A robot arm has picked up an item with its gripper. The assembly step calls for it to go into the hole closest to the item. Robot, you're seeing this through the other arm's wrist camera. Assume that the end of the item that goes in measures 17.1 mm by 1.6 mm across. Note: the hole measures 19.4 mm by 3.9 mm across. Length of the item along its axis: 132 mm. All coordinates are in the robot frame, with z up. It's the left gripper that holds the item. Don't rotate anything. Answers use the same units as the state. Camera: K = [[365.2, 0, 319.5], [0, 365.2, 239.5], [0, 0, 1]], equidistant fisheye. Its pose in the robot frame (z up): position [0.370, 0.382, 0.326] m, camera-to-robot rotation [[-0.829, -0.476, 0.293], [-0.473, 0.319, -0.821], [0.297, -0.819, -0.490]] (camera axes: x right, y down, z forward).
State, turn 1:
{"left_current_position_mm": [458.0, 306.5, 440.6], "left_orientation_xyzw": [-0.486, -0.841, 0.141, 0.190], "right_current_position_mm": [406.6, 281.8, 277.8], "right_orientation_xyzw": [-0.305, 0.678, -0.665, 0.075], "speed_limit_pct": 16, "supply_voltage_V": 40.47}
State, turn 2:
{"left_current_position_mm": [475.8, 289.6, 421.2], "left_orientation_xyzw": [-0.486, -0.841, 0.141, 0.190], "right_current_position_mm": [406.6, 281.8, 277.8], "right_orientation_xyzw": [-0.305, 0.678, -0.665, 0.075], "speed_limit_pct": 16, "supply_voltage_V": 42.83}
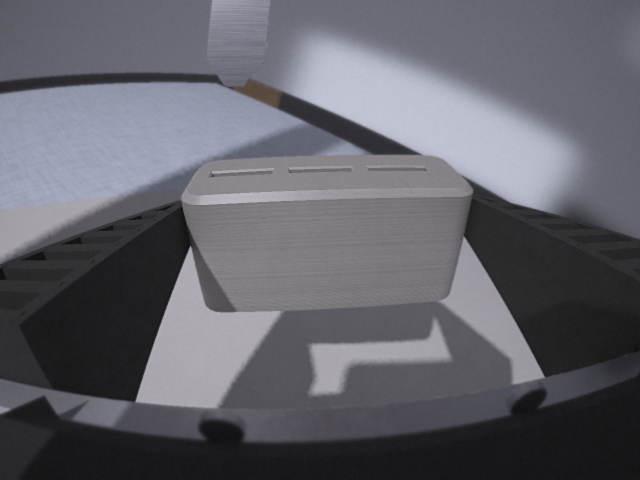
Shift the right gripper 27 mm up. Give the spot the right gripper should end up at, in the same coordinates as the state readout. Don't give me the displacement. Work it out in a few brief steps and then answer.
Now at [406.6, 281.8, 277.8]
Move by [0.0, 0.0, 27.0]
x: 406.6 + 0.0 = 406.6
y: 281.8 + 0.0 = 281.8
z: 277.8 + 27.0 = 304.8
Answer: [406.6, 281.8, 304.8]

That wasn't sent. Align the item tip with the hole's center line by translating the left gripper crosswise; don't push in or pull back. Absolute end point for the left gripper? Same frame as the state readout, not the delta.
[475.1, 290.1, 421.3]
